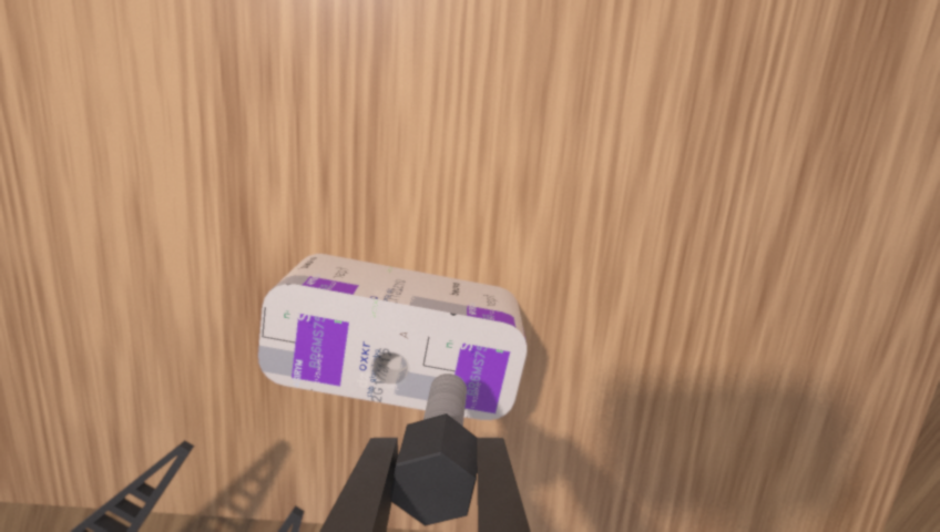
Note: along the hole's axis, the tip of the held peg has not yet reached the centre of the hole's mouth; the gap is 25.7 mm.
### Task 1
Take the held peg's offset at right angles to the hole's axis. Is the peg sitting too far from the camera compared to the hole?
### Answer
No
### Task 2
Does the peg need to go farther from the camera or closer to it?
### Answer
Farther from the camera, by 11.5 mm.
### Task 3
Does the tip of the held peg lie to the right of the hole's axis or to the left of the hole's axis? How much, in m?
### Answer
Right, 0.0206 m
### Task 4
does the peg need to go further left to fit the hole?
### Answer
yes
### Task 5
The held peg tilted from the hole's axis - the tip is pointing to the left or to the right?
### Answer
Right
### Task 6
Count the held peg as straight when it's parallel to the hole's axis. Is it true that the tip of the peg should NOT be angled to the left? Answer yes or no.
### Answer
no
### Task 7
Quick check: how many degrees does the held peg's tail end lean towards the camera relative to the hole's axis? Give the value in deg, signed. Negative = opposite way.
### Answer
-1
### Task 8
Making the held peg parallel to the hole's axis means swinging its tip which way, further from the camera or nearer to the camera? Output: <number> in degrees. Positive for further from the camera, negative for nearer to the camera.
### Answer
1
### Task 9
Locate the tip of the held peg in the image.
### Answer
(448, 389)
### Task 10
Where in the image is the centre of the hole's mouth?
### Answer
(390, 369)
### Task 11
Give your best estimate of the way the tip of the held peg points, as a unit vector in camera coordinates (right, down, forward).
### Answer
[0.05, -0.31, 0.95]
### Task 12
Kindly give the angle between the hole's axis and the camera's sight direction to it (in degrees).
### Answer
29°
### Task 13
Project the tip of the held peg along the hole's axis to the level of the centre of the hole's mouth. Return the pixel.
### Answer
(451, 352)
